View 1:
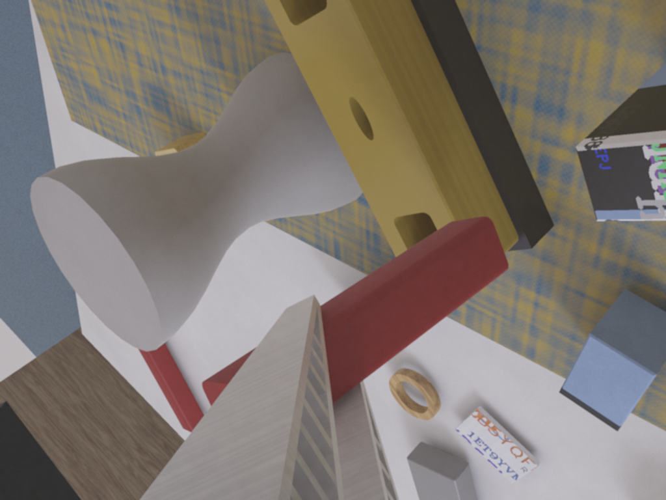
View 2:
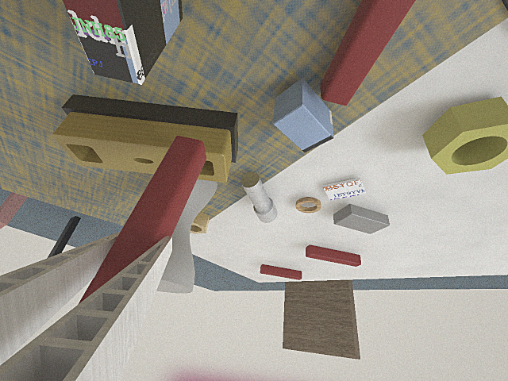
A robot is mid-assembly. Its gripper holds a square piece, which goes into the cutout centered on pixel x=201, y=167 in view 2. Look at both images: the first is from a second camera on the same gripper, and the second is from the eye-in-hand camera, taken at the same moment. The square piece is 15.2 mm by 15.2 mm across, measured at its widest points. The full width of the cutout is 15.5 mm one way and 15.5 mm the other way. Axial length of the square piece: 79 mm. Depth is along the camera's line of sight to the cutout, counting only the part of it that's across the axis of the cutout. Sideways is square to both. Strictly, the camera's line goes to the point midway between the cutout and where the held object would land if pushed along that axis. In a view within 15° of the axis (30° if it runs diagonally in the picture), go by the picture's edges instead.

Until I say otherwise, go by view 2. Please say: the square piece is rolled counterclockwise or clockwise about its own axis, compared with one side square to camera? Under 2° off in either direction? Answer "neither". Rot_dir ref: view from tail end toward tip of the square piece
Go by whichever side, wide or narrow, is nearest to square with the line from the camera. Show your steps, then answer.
Across its tip, its midline runs from [178, 145] to [205, 151]
Square to the camera, that would run from [178, 141] to [204, 155]
So it's rolled about 27° counterclockwise
Answer: counterclockwise
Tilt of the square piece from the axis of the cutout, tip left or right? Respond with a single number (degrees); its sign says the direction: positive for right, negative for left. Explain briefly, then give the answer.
Tip at [191, 148]
50 mm back along its center line: [147, 234]
If it were straight, that would be at [161, 237]
The difference has a component of 14.2 px left
At about 2.56 px/mm, that's 14.2 / 2.56 = 5.5 mm
Its tail end leans asin(5.5 / 50) = 6° that way, so its tip points right
Answer: 6
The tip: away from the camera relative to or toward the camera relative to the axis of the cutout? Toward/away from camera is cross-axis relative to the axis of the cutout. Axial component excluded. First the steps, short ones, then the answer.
View 2: tip at [191, 148], cutout at [201, 167]
View 1: tip at [477, 246], cutout at [420, 237]
Let g be the gap along the axis, d the offset away from view 2's camera, and s the offset to the right in view 2
s ≈ -8.7 mm
In view 2 it looks -8.3 mm out along the axis: 0.82 g + 0.58 d + 0.02 s = -8.3
In view 1 it looks 11.1 mm across the axis (down is positive): -0.67 d + 0.75 s = 11.1
Solving: g = 8.7 mm, d = -26.3 mm
Answer: toward
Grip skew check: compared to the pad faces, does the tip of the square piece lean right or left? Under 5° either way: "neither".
right
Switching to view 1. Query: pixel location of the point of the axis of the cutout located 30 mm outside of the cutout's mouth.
[354, 294]
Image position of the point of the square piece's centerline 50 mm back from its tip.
[340, 342]
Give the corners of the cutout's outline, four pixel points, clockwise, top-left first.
[391, 217], [428, 211], [451, 258], [413, 262]
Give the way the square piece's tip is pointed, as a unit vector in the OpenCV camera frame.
[0.70, -0.41, 0.58]
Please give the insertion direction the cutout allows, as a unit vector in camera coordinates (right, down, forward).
[0.66, -0.52, 0.55]
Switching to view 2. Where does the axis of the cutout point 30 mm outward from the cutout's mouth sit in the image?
[189, 208]
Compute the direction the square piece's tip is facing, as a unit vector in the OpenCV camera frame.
[0.23, -0.81, 0.53]
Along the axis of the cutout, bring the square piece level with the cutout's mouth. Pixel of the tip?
[195, 136]
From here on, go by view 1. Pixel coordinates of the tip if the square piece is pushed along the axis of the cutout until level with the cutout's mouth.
[495, 229]
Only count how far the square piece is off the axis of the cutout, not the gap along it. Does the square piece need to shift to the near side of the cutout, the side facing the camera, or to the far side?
far
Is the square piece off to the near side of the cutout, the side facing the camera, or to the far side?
near
